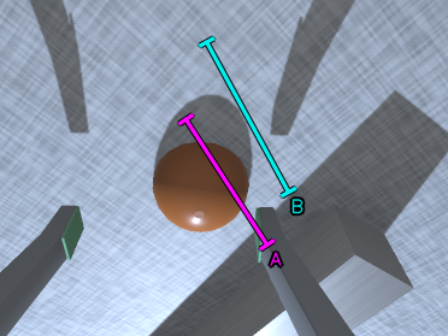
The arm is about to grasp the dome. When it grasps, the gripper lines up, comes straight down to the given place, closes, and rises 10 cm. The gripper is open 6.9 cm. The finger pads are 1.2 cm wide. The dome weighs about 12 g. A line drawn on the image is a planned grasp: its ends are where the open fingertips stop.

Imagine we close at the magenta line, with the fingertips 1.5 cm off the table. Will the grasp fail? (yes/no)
yes
